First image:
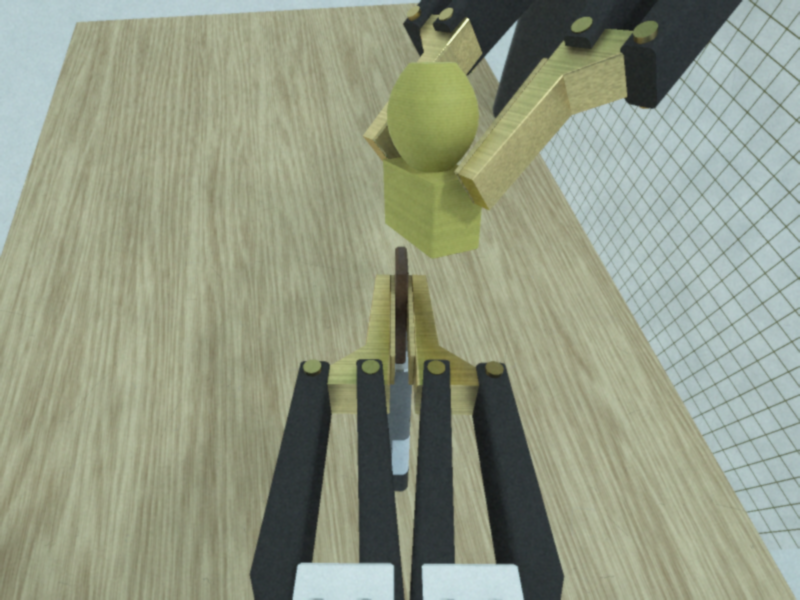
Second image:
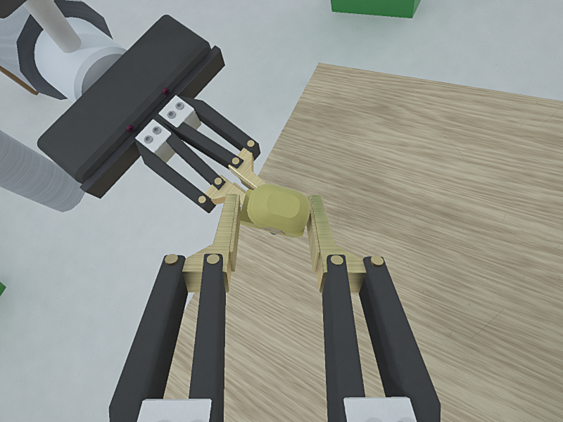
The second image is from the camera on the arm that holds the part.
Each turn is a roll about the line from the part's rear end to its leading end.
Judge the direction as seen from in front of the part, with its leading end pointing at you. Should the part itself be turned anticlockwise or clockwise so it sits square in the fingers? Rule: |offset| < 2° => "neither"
Clockwise

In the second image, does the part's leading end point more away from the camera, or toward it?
Away
